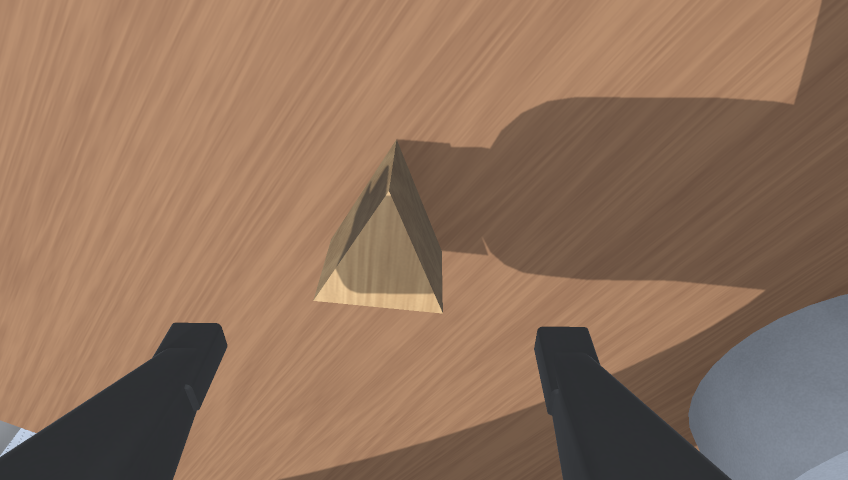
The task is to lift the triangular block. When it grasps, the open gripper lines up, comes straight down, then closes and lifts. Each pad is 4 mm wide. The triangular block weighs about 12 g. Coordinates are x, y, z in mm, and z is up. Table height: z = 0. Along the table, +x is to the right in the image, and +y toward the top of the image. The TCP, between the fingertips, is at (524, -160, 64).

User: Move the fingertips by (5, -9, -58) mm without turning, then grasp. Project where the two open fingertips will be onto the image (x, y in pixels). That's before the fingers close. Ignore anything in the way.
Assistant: (314, 214) and (517, 216)

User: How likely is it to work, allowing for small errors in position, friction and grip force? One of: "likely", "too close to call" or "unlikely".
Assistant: too close to call

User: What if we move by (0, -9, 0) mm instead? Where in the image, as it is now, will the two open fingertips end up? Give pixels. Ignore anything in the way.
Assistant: (235, 365) and (529, 368)

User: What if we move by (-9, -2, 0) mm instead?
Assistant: (184, 340) and (489, 344)
